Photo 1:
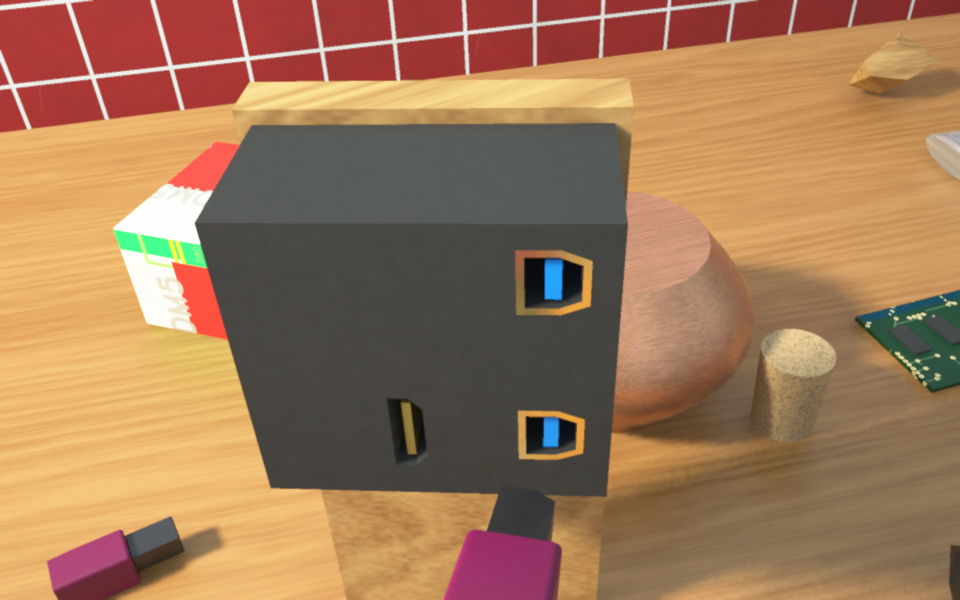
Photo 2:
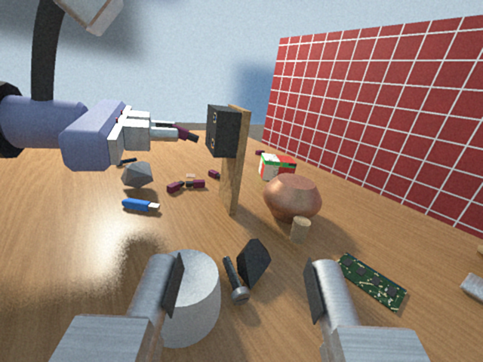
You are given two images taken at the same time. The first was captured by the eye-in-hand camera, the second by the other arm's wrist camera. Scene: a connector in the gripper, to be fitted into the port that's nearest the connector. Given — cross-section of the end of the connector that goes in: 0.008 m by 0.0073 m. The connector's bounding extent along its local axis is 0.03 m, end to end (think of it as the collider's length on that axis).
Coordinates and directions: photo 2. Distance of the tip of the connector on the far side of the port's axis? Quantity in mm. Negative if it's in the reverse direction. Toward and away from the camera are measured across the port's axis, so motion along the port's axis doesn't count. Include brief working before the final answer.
Photo 2: tip at (198, 140), port at (212, 143)
Photo 1: tip at (526, 513), port at (551, 435)
Let g be the gap along the axis, d the offset away from photo 2's camera, and s the offset downward in photo 2
s ≈ -3.3 mm
In photo 2 it looks 16.6 mm out along the axis: 0.97 g + 0.22 d = 16.6
In photo 1 it looks -3.2 mm across the axis (right is positive): -0.97 d + 0.25 s = -3.2
Solving: g = 16.6 mm, d = 2.4 mm
So: +2.4

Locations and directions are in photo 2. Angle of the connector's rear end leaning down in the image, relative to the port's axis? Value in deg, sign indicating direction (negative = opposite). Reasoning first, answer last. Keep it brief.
Tip at (198, 140)
20 mm back along its center line: (180, 132)
If it were straight, that would be at (179, 139)
The difference has a component of 6.2 px up in the image
At about 0.94 px/mm, that's 6.2 / 0.94 = 6.6 mm
Its rear end leans asin(6.6 / 20) = 19° that way, so its tip points down in the image
So: -19

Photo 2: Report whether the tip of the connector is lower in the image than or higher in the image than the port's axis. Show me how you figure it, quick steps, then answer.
Tip at (198, 140), port at (212, 143)
Gap along the axis ≈ 16.5 mm
Pushed straight in, it lands at (212, 140)
Its miss has a component of 2.9 px up in the image
Scale that way ≈ 0.89 px/mm
Offset = 2.9 / 0.89 = 3.3 mm
So: Higher

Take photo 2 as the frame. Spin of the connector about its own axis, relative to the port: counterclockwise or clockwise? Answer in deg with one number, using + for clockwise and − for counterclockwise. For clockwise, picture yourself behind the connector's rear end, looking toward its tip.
+3
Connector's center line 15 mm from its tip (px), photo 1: (508, 586)
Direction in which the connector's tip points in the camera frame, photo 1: [0.19, -0.34, 0.92]
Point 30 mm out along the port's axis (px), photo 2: (185, 142)
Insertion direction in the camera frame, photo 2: [0.94, -0.02, 0.35]
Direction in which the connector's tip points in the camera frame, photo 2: [0.88, 0.32, 0.36]
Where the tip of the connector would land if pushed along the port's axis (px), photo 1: (529, 423)

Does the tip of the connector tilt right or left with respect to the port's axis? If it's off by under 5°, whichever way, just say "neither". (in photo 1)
Right

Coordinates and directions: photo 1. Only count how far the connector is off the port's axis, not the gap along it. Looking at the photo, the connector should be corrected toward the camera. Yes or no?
No

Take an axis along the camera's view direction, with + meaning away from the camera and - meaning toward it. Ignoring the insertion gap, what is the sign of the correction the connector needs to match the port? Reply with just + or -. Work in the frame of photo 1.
+
